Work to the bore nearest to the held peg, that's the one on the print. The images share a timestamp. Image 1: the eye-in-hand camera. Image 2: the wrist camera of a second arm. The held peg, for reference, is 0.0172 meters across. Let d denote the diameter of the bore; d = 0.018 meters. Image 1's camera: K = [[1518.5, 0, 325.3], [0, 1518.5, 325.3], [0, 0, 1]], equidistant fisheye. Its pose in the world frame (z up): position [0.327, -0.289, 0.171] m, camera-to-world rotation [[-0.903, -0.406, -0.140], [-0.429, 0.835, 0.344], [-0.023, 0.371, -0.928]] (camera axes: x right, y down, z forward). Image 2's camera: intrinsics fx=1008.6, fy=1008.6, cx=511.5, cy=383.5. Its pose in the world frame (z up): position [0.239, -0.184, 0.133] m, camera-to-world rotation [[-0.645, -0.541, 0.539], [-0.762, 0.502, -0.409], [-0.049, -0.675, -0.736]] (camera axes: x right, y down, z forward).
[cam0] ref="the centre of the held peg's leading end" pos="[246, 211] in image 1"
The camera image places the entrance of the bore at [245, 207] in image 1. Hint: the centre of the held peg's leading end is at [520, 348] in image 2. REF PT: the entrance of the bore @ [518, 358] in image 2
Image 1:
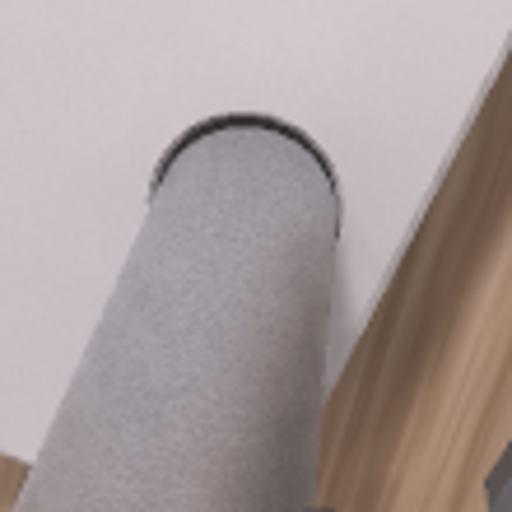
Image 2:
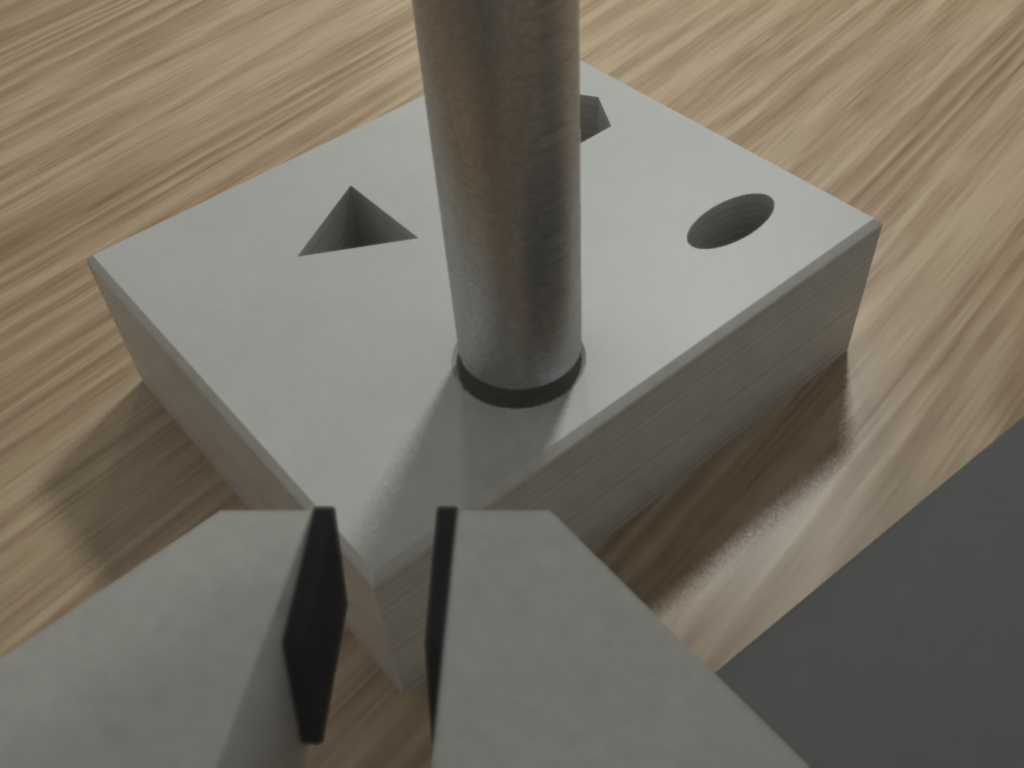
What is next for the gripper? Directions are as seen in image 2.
It's lined up and straight, so push it straight in.
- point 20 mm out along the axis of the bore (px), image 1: [228, 277]
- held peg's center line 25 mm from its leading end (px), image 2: [510, 205]
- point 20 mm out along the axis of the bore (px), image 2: [511, 249]
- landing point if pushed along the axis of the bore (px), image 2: [520, 358]
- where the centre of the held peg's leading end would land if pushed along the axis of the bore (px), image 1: [248, 205]
